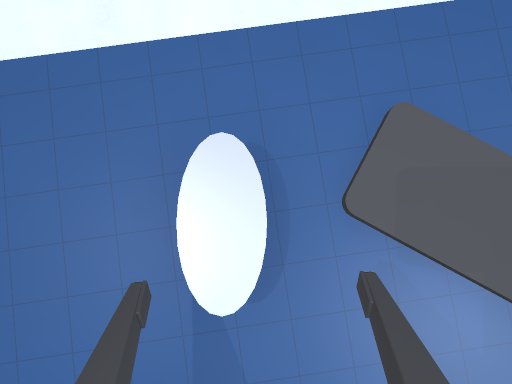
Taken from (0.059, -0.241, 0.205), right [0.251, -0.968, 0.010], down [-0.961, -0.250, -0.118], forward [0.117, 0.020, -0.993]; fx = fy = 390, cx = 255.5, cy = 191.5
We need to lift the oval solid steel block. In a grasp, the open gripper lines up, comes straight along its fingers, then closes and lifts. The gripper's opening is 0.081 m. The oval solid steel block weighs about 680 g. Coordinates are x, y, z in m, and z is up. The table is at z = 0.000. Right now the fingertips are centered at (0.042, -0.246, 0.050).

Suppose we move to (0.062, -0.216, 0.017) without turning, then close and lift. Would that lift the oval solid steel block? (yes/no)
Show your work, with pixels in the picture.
Open fingertips: (117, 222) and (286, 215)
Their height above the table: 0.017 m
Way in: clear.
The fingers overlap it by 0.031 m from their tips.
Width at the pads: 0.038 m
Once gripped, the pads press on it head-on.
Weight: about 680 g
Center of mass: (224, 223)
The pads can hold that.
Answer: yes

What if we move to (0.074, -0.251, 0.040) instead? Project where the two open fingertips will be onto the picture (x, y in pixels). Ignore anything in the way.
(186, 212) and (377, 204)

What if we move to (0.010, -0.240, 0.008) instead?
(139, 340) and (306, 332)

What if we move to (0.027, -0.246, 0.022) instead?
(156, 313) and (333, 305)

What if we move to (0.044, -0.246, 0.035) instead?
(159, 280) and (348, 272)
